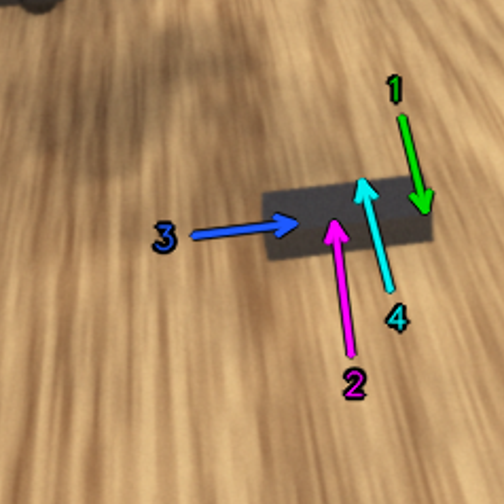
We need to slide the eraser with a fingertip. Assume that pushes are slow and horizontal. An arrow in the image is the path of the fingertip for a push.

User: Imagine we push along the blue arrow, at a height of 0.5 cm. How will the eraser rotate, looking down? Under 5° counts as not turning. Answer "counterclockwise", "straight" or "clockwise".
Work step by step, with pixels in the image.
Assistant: The push goes from (194, 235) to (293, 223).
In the image, it goes mostly right.
The center of mass is at (346, 216).
The push's line passes through the center of mass.
Pushing right, through the center of mass, slides it with almost no turn.
Answer: straight
